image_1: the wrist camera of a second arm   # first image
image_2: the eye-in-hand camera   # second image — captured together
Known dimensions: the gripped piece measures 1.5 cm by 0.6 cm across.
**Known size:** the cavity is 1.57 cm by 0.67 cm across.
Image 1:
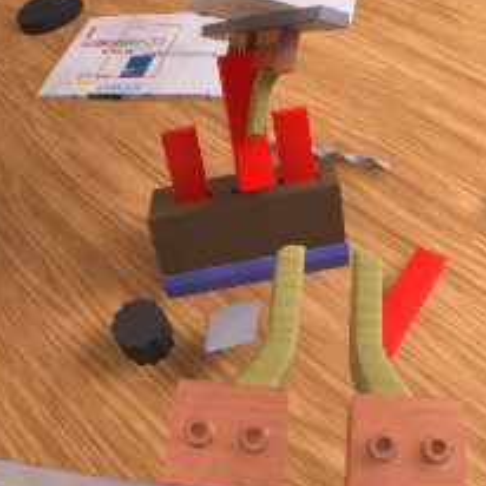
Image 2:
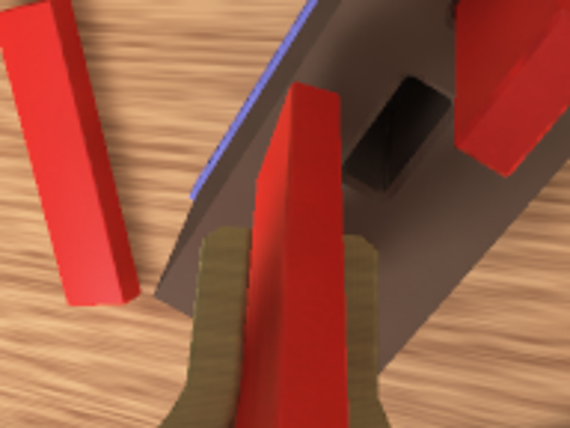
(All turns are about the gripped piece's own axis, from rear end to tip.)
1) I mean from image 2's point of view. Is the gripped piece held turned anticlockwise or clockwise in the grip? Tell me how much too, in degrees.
clockwise, 13.5°
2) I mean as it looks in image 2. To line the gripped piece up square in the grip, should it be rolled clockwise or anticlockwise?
anticlockwise
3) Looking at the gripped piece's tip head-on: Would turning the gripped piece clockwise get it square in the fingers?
yes
